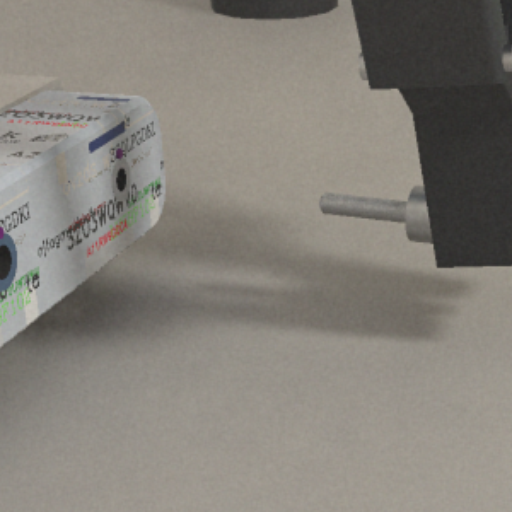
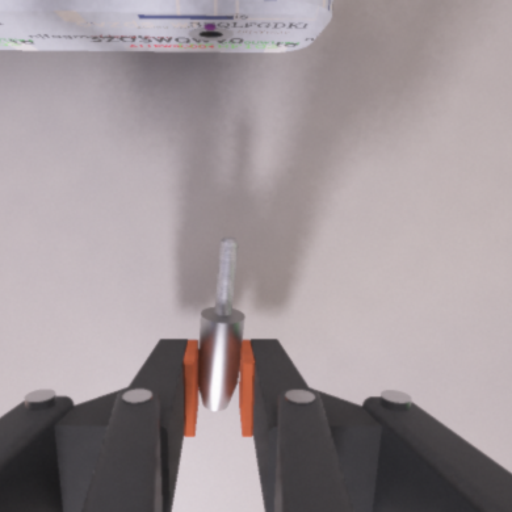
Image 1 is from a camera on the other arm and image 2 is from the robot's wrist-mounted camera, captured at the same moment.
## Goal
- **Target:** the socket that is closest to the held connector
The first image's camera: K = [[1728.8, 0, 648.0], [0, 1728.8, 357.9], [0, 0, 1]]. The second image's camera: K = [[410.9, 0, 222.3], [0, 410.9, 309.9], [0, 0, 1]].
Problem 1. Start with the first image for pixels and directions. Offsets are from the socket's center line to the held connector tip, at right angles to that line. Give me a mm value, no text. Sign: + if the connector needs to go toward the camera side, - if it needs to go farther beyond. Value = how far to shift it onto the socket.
4.7

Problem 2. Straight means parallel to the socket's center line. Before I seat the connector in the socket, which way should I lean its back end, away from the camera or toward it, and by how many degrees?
Away from the camera, by 3 degrees.

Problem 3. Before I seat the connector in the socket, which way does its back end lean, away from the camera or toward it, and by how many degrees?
Toward the camera, by 3 degrees.

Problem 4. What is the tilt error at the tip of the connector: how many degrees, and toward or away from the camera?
3° away from the camera

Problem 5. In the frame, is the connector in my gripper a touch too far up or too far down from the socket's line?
down

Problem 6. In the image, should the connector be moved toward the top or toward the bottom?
Top

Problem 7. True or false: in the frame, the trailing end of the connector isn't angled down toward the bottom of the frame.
False
